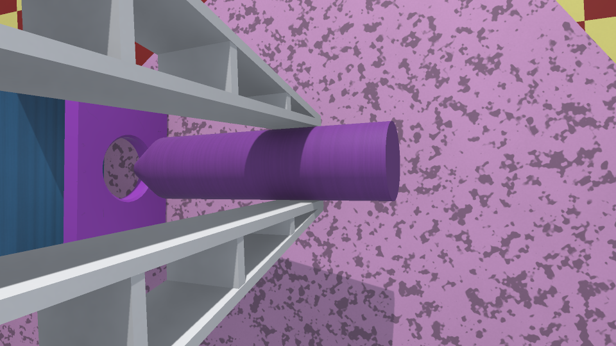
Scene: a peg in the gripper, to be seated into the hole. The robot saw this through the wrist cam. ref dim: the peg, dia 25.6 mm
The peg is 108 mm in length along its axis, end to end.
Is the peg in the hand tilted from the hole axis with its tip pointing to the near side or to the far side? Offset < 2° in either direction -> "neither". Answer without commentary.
Far side
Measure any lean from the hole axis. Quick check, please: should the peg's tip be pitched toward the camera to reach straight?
Yes
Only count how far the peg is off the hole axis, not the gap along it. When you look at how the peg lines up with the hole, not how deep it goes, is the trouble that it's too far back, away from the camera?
No
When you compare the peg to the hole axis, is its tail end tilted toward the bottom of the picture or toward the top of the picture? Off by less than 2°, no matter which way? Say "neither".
Up
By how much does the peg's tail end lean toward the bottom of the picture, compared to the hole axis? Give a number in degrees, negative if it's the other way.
-2
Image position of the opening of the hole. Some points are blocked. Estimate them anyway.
(129, 168)
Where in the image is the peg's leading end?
(141, 168)
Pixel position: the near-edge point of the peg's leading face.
(133, 168)
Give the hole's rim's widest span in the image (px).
62 px
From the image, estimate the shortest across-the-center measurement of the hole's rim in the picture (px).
46 px
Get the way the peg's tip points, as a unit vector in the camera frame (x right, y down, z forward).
[-0.92, 0.02, 0.39]
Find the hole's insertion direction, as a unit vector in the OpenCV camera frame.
[-0.96, -0.02, 0.28]
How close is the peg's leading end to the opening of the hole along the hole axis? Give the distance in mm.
7.5 mm
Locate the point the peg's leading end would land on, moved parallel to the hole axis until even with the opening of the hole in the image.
(126, 168)
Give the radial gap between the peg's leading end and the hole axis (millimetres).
1.7 mm
